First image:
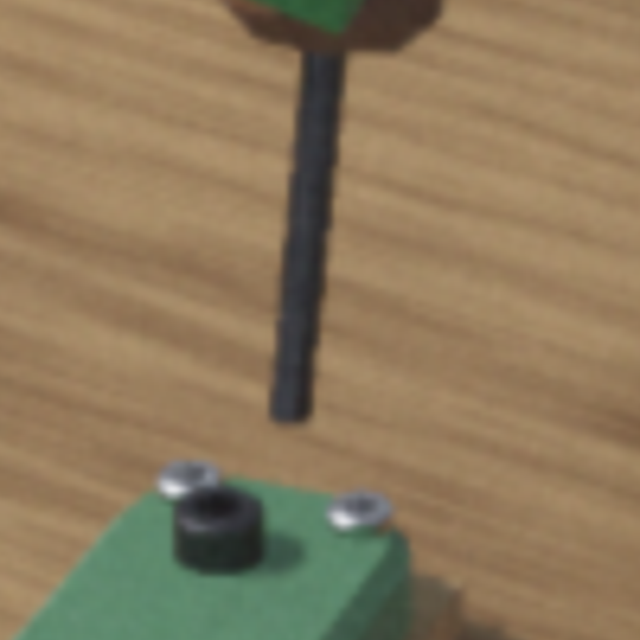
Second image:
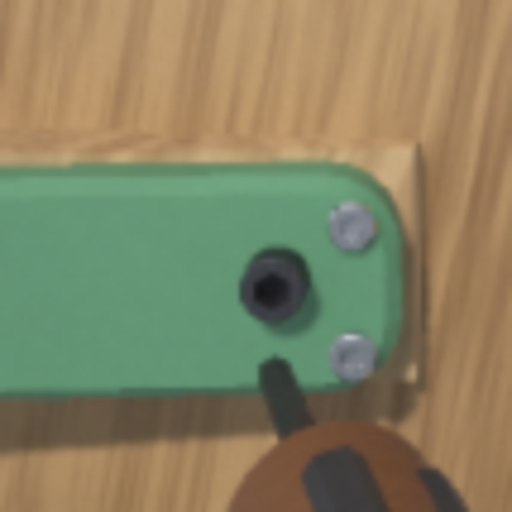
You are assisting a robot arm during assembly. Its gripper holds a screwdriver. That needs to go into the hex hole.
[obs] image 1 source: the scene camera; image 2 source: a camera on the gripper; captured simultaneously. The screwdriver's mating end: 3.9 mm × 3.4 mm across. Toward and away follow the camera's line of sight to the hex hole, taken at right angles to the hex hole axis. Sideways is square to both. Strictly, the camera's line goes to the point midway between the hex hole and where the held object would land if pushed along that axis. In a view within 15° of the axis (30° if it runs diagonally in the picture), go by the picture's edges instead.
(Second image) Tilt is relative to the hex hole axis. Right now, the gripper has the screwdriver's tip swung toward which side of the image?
Left
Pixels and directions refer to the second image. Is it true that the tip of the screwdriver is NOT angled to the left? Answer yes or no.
no
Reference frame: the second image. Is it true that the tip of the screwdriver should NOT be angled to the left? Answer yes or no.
yes
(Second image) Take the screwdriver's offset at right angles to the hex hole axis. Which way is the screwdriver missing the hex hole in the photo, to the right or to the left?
It's missing it to the right.
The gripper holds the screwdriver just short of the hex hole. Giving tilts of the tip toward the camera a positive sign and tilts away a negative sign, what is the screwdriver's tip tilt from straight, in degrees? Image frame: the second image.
-6°
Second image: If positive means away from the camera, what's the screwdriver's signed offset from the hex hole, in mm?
+5 mm
